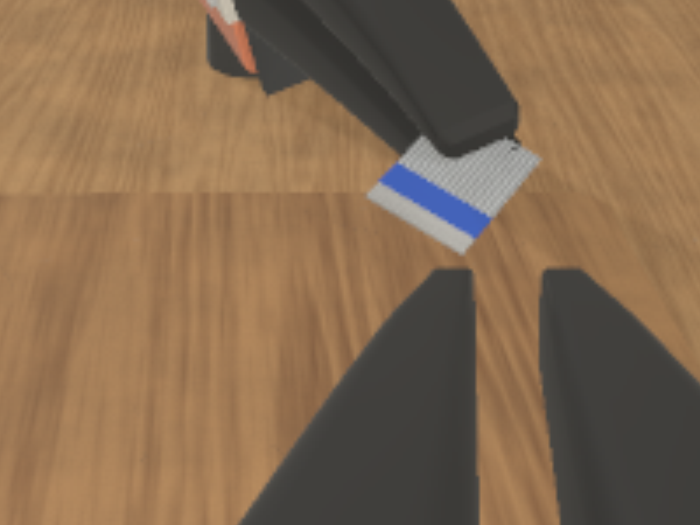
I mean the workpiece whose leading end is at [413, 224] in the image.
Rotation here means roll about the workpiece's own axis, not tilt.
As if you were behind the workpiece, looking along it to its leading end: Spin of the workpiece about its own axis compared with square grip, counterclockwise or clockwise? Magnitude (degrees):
15° counterclockwise
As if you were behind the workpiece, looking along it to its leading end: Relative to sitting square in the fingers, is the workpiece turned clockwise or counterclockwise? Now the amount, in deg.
15° counterclockwise
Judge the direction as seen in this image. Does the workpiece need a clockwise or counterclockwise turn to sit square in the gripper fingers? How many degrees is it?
15° counterclockwise
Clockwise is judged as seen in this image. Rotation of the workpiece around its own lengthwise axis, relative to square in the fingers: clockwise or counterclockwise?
clockwise
